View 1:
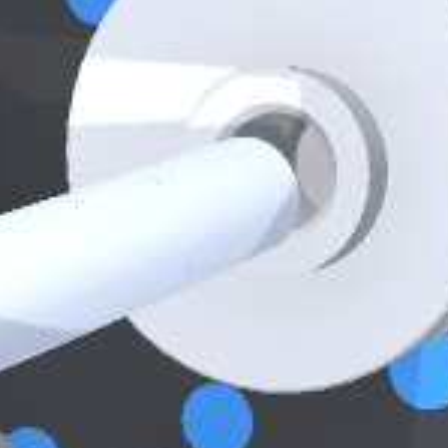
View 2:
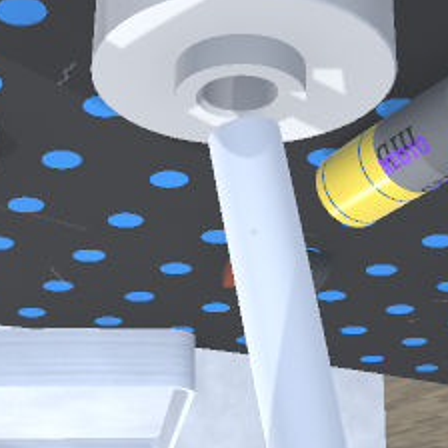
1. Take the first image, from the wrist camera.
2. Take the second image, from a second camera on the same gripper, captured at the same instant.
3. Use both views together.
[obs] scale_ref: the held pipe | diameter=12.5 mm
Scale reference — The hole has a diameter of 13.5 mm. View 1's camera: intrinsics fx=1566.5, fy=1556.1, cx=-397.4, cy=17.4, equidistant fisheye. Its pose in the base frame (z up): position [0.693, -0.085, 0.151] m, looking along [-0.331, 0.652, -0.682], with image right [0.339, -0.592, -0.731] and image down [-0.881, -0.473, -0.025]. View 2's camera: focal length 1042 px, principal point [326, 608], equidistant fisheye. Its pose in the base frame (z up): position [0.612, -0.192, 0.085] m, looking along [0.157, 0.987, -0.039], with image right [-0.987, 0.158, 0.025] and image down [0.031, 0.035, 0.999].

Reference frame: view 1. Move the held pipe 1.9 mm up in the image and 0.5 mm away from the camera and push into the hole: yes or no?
No. Tilt the held pipe's tail end 6.3° up in the image and 7.5° towards the camera, pivoting on its tip. Then make that move, and push it straight in.
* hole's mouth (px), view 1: [271, 173]
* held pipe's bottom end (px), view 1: [248, 195]
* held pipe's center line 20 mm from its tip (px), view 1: [145, 236]
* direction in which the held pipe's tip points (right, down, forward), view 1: [0.79, -0.11, 0.60]
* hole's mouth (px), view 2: [240, 97]
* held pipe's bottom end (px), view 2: [244, 134]
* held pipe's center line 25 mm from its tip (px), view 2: [270, 263]
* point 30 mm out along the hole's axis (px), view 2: [240, 250]
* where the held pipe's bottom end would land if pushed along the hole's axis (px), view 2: [244, 92]
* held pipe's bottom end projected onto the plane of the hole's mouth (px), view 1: [278, 189]
